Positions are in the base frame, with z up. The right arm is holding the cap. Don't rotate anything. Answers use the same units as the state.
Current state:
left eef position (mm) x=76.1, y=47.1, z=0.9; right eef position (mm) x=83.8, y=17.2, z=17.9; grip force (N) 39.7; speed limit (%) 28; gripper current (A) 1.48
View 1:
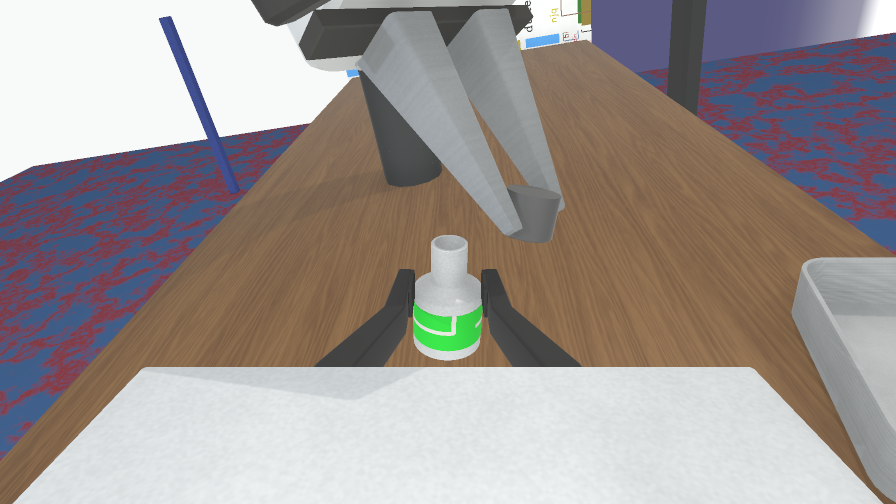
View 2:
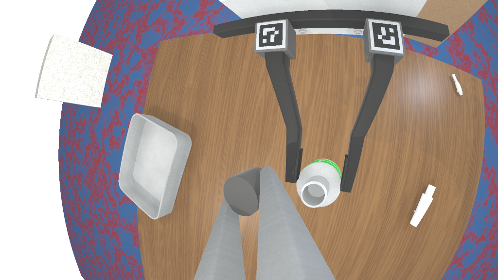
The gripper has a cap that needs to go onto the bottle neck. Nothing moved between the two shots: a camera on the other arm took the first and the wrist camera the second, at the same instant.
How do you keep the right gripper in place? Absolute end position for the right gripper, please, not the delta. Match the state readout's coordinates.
x=83.8, y=17.2, z=17.9
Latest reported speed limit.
28%
